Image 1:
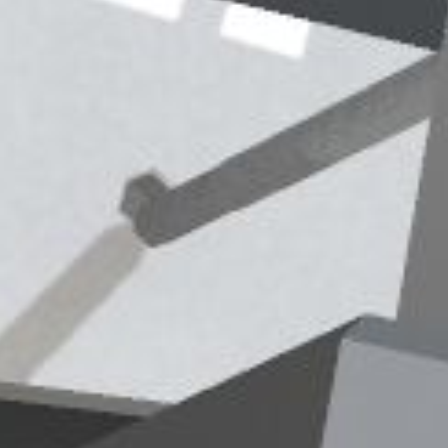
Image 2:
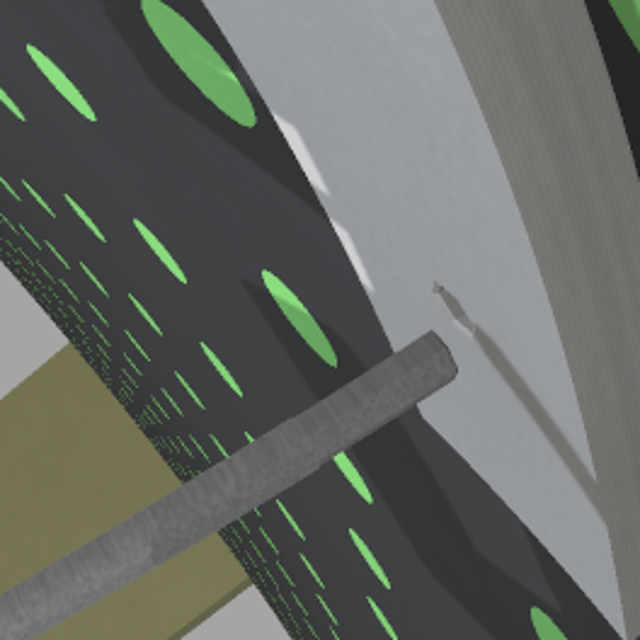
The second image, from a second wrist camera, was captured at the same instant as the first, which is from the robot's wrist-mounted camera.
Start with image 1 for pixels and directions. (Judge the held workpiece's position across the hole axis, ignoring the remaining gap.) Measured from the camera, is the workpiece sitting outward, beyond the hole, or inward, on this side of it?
Inward
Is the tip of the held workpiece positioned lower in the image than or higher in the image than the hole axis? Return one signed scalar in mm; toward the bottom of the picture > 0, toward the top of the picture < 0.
1.6
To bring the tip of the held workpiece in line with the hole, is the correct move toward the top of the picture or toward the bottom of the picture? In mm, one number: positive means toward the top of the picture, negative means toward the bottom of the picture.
1.6
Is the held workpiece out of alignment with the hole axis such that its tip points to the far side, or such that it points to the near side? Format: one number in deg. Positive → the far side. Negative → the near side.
-6
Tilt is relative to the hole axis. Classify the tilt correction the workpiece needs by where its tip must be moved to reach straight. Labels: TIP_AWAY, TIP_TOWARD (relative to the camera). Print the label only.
TIP_AWAY
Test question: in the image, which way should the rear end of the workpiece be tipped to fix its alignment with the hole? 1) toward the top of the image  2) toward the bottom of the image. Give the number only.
2
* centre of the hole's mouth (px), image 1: (147, 199)
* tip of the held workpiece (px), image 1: (154, 224)
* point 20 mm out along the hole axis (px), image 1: (282, 143)
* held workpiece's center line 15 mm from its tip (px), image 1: (276, 163)
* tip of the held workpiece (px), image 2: (445, 353)
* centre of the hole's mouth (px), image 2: (453, 311)
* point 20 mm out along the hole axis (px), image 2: (199, 522)
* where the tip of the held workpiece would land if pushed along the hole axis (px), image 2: (474, 328)
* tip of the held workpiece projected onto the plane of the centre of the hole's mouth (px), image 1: (140, 230)
